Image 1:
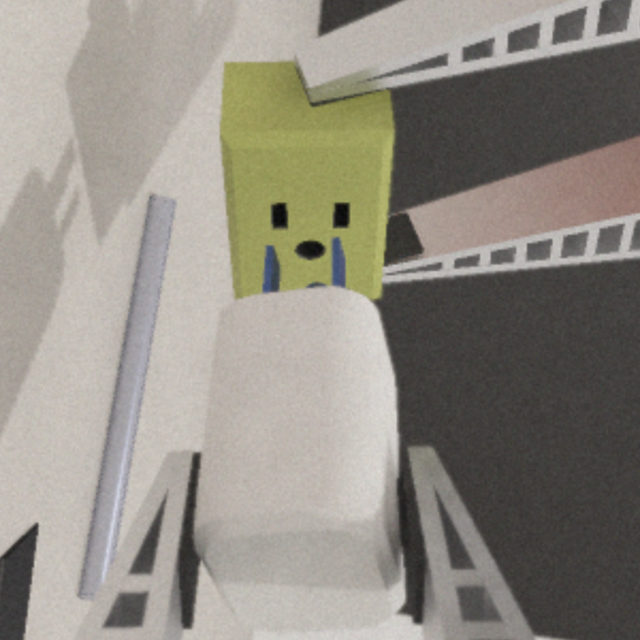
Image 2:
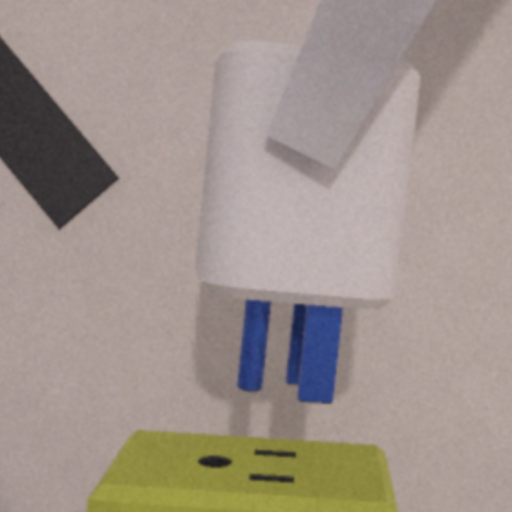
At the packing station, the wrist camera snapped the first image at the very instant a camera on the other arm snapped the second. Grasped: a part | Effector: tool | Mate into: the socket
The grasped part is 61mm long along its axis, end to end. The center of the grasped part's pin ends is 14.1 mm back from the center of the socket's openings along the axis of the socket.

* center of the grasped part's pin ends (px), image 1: (311, 268)
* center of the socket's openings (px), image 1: (310, 232)
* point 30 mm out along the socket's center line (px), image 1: (313, 356)
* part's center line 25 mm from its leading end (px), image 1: (308, 377)
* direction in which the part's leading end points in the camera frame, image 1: [0.03, -0.65, 0.76]
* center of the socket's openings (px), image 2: (246, 463)
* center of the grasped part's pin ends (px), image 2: (280, 391)
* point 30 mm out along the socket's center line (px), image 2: (252, 305)
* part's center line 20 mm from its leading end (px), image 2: (292, 284)
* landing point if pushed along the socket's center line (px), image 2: (277, 465)
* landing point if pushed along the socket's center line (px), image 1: (309, 213)
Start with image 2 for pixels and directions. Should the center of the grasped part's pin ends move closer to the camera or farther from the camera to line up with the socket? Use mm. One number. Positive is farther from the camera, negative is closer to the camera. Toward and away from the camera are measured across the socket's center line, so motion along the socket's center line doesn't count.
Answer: 0.2
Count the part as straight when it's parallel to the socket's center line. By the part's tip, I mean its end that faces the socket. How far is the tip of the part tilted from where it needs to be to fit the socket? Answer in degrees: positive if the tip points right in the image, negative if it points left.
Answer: -3°
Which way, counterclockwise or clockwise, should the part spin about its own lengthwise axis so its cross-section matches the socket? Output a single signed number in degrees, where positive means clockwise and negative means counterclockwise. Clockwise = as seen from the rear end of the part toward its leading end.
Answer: 12
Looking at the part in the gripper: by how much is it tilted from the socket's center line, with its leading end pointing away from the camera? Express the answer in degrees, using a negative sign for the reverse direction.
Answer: -2
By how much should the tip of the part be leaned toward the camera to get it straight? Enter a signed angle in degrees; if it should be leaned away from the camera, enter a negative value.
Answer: -2°
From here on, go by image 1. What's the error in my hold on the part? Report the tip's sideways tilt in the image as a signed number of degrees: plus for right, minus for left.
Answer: 2°
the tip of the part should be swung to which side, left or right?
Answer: left
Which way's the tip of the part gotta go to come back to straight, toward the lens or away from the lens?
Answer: Toward
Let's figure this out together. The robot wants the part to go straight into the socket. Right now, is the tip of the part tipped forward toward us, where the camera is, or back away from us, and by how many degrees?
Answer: Back away from us, 3 degrees.
